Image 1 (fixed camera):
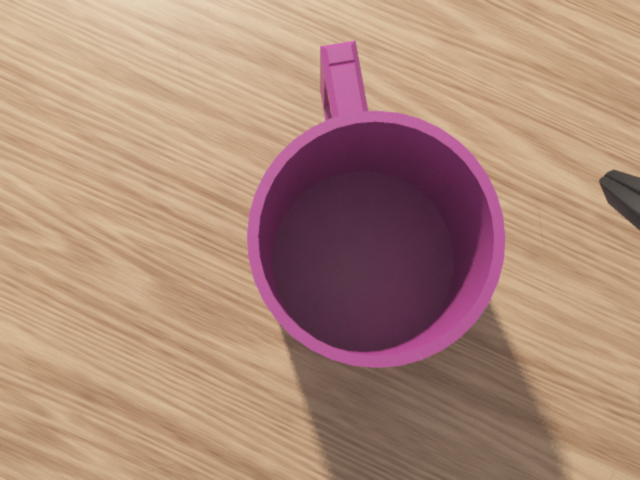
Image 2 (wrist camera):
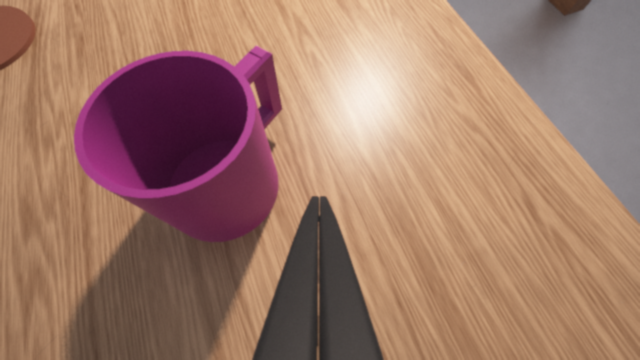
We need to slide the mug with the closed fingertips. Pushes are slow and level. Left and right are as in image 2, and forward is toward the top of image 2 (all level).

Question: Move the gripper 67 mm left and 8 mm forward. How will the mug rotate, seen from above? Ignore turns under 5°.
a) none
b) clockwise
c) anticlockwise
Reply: b

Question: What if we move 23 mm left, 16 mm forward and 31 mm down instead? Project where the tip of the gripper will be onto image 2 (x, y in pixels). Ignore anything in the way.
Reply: (277, 196)

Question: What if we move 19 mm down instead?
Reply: (319, 217)

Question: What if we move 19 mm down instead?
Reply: (319, 217)

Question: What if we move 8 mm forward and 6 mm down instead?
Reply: (319, 194)

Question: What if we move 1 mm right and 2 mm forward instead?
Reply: (321, 201)

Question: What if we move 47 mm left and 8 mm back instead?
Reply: (210, 222)

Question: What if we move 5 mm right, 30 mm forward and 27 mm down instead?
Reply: (327, 171)

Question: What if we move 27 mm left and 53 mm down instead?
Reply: (275, 233)
